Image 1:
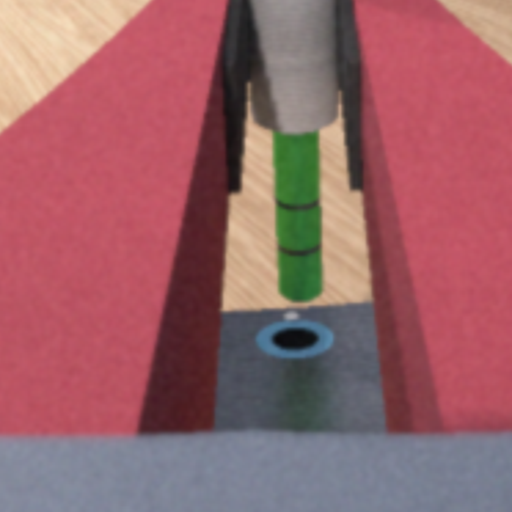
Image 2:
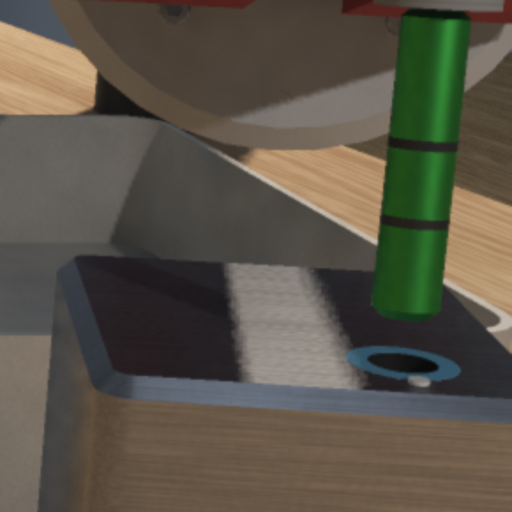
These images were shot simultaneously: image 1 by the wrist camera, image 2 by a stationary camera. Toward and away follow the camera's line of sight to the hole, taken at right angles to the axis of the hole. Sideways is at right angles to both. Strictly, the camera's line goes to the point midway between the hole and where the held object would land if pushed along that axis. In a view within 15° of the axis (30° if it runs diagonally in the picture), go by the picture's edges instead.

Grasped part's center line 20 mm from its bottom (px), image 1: (297, 178)
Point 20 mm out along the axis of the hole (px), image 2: (427, 166)
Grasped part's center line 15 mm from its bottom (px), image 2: (420, 163)
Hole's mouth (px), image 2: (402, 363)
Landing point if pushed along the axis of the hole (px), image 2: (397, 372)

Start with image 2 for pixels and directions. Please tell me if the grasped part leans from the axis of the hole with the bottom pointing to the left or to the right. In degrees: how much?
0.9 degrees right
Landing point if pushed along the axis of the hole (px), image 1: (302, 327)
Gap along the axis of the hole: 5.7 mm

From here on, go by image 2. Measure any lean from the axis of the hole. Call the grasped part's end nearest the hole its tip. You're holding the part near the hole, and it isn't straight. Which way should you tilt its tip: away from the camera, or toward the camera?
away

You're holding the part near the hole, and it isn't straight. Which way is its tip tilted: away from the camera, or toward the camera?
toward
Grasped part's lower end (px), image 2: (404, 316)
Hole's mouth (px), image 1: (295, 338)
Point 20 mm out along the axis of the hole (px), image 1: (291, 218)

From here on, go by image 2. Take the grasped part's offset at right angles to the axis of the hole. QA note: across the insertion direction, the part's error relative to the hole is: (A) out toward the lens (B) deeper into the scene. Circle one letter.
A
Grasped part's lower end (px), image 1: (301, 294)

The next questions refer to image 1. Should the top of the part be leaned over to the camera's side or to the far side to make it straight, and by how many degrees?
To the far side, 5.3 degrees.
